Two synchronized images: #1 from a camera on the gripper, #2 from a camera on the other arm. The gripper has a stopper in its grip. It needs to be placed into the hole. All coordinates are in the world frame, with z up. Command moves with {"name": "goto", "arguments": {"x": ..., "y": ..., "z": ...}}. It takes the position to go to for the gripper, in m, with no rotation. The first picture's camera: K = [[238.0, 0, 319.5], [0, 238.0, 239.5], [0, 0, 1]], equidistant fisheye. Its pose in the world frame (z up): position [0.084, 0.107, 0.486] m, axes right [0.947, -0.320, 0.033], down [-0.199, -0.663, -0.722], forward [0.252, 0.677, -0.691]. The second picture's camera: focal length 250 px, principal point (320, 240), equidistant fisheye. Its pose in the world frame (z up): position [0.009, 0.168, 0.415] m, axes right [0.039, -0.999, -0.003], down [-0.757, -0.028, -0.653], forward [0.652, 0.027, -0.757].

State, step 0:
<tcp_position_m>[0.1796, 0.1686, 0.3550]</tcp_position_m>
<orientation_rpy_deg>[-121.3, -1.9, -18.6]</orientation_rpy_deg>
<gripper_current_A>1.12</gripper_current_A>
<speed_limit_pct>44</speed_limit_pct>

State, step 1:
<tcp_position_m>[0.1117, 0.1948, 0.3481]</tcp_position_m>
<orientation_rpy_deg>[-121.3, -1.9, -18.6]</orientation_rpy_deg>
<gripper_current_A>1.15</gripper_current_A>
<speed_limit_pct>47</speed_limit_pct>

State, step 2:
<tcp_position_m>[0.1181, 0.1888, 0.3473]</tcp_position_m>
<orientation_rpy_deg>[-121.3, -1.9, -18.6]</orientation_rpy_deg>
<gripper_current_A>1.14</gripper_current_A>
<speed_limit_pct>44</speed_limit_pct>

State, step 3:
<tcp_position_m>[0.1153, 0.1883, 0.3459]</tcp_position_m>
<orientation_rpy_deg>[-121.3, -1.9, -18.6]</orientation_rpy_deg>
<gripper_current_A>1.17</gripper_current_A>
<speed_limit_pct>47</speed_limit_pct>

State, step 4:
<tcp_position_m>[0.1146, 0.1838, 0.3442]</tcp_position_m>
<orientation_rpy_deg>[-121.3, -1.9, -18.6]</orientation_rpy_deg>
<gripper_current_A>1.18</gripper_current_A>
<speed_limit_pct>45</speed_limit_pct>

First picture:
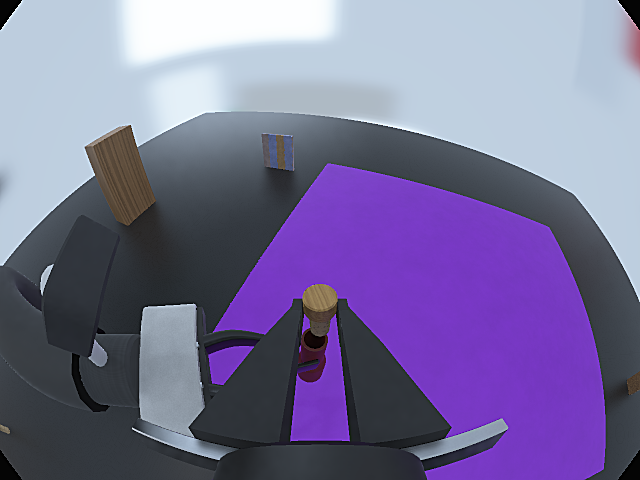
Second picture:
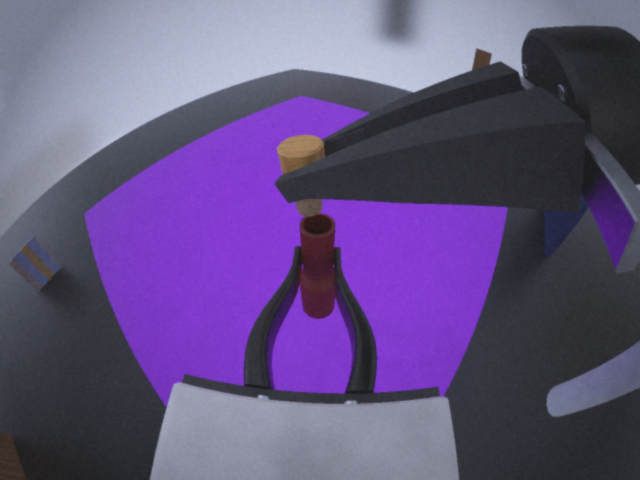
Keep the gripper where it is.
{"name": "goto", "arguments": {"x": 0.1146, "y": 0.1838, "z": 0.3442}}
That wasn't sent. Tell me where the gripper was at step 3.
[0.1153, 0.1883, 0.3459]
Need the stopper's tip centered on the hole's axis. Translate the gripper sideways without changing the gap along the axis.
{"name": "goto", "arguments": {"x": 0.1095, "y": 0.1793, "z": 0.3444}}
